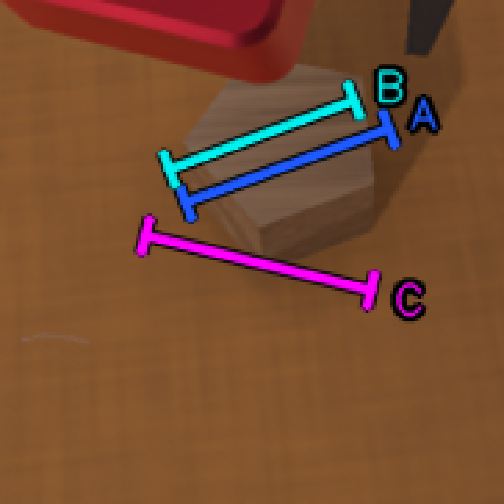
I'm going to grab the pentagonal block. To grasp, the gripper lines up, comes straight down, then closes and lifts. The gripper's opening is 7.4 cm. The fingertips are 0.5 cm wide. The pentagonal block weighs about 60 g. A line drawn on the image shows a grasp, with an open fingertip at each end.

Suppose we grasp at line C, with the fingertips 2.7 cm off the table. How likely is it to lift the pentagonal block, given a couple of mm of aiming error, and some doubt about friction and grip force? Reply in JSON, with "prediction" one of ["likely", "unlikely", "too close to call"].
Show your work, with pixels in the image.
Open fingertips: (145, 235) and (370, 290)
Way in: clear.
Between the pads: nothing. They close 0.5 cm to the side of it.
Answer: {"prediction": "unlikely"}
